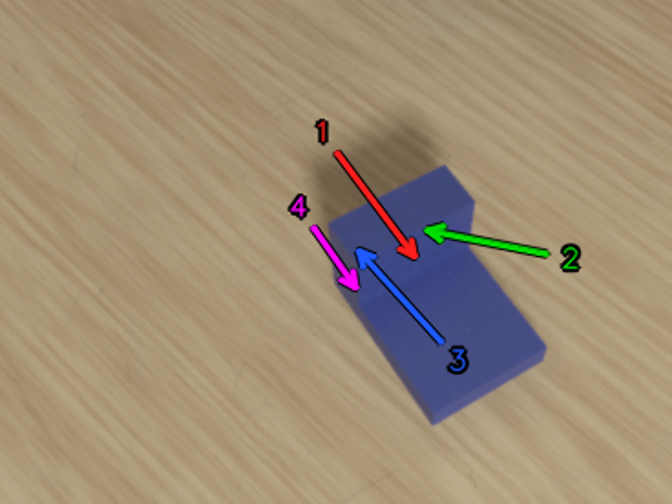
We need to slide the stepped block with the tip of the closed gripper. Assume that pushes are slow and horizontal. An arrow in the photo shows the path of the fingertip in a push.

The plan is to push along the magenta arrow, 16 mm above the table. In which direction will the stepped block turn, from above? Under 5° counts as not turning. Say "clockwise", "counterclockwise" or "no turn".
counterclockwise
